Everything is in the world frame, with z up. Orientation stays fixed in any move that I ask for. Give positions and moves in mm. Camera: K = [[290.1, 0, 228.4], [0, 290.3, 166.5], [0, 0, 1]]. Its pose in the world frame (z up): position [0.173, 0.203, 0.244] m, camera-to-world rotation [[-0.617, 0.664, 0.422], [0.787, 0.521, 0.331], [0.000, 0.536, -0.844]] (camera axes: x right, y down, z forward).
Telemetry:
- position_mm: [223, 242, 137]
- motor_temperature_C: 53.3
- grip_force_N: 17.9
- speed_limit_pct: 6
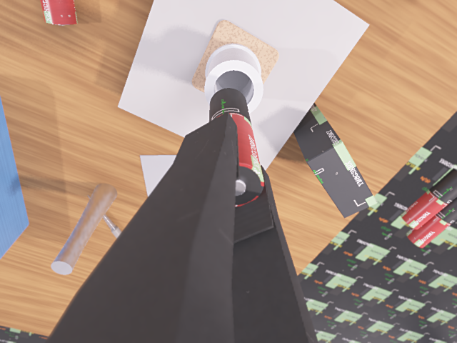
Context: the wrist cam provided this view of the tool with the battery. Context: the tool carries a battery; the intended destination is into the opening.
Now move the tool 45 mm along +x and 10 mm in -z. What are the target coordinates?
[268, 242, 127]
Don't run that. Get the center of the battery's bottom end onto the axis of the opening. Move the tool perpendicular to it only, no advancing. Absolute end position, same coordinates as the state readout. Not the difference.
[217, 242, 137]
